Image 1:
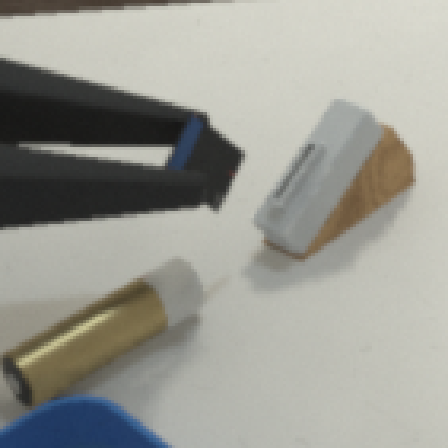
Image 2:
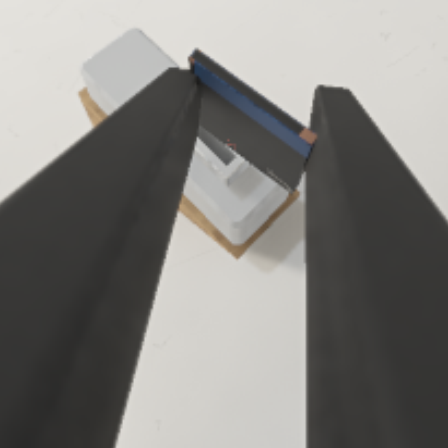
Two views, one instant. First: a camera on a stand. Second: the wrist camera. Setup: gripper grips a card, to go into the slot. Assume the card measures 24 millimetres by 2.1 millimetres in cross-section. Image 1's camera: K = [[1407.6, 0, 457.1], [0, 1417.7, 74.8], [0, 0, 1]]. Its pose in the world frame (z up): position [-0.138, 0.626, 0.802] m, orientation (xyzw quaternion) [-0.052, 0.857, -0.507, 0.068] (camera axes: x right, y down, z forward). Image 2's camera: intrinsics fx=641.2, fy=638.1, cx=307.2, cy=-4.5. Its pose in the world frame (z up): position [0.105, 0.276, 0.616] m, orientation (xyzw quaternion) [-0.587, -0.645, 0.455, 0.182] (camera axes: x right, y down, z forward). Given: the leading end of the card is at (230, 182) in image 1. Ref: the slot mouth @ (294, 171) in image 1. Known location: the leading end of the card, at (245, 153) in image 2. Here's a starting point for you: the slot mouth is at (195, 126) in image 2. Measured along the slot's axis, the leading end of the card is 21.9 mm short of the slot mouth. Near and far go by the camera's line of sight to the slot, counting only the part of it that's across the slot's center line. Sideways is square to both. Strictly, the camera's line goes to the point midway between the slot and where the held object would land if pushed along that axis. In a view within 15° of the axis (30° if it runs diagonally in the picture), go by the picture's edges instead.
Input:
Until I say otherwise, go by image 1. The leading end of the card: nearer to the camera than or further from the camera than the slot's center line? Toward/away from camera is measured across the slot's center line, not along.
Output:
nearer
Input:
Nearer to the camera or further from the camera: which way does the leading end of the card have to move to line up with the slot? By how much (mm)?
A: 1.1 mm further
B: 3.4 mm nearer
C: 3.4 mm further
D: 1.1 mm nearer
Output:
C
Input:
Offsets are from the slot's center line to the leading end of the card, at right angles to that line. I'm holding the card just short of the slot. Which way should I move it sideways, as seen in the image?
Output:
Right.
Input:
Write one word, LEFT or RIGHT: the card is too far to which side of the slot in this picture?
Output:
LEFT
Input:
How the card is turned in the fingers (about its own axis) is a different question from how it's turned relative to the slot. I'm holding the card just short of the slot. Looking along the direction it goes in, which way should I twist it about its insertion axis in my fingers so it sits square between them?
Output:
Counterclockwise
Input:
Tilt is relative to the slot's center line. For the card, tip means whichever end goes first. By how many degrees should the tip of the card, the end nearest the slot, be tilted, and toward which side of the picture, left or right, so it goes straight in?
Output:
7° to the left
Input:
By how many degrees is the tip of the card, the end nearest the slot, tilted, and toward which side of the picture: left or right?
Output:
7° to the right
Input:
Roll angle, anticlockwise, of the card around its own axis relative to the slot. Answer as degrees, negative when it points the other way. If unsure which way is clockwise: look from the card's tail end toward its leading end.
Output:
8
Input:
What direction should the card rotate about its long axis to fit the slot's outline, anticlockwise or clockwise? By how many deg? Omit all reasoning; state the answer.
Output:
8° clockwise
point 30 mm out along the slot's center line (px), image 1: (256, 128)
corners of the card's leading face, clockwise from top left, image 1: (242, 153), (246, 153), (219, 213), (214, 212)
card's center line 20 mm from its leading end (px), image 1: (198, 158)
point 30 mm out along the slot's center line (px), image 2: (185, 62)
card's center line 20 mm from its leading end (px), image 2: (249, 120)
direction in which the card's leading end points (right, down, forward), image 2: [-0.11, 0.50, 0.86]
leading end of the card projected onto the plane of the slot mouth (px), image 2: (246, 191)
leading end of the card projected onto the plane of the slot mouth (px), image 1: (259, 212)
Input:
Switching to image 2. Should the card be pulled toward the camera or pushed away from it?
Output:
pushed
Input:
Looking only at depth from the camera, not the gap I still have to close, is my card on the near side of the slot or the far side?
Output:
It's on the near side.
